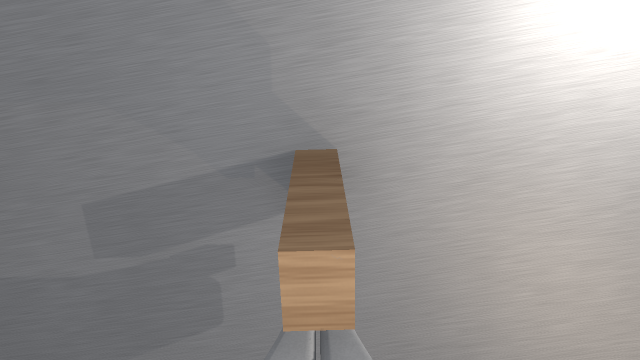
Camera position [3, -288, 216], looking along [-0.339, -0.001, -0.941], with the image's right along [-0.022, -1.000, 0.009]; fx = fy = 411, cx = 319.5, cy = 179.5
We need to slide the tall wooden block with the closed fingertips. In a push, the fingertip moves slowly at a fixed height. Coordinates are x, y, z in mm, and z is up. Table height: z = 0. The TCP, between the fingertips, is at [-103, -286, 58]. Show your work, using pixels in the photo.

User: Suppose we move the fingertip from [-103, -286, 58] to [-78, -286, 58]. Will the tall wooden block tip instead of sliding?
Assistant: Center of mass: [317, 215]
Path: [317, 282] to [317, 232]
The push is 58 mm up, and the edge of the base is 14 mm past the center of mass.
Tipping takes table friction over about 0.2, and most tables have more.
Answer: Yes
